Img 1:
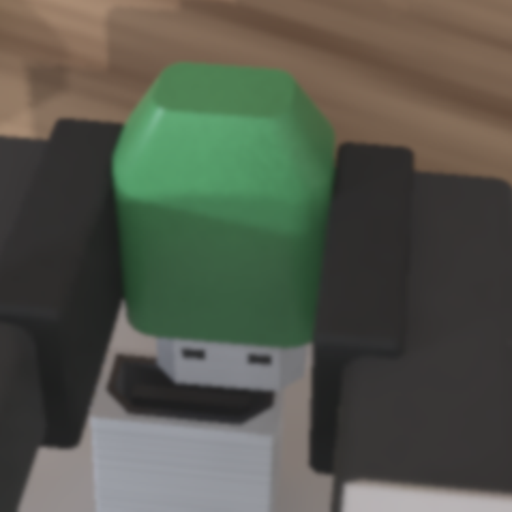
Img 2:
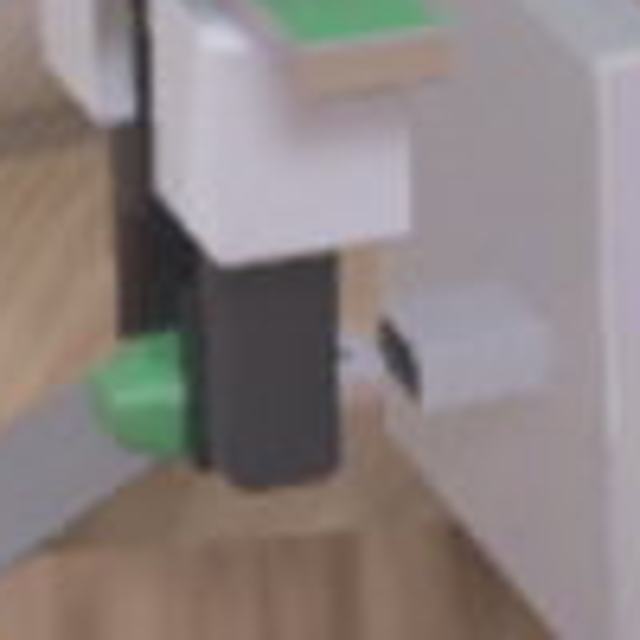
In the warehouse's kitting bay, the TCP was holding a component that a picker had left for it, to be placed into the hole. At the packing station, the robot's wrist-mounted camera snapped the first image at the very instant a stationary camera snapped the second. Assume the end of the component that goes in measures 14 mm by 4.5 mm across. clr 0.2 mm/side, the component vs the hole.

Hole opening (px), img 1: [190, 390]
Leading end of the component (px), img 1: [231, 368]
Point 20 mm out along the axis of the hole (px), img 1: [190, 236]
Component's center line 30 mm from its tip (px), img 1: [225, 122]
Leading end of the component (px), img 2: [369, 356]
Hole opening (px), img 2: [398, 356]
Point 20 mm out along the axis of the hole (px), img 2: [236, 387]
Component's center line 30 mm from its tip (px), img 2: [128, 404]
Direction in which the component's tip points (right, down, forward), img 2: [0.96, -0.22, 0.16]
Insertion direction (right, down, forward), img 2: [0.97, -0.20, 0.13]
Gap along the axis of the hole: 2.6 mm
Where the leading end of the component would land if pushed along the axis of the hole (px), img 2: [389, 352]
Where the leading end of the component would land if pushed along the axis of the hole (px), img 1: [231, 386]
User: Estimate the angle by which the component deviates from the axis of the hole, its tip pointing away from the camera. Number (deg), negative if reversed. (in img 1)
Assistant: 0
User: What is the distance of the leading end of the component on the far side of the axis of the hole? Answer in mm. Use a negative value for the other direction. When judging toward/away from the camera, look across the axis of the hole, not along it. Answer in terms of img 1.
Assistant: 0.2
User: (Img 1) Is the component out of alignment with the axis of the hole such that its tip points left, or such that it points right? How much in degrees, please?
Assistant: Right, 2°
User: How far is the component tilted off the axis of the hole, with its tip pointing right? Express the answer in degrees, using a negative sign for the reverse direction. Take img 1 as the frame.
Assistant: 2
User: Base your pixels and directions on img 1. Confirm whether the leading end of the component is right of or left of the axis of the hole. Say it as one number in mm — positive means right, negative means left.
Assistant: 3.8
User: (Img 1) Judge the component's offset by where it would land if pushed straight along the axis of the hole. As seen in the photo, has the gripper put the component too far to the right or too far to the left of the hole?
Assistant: It has put it too far to the right.
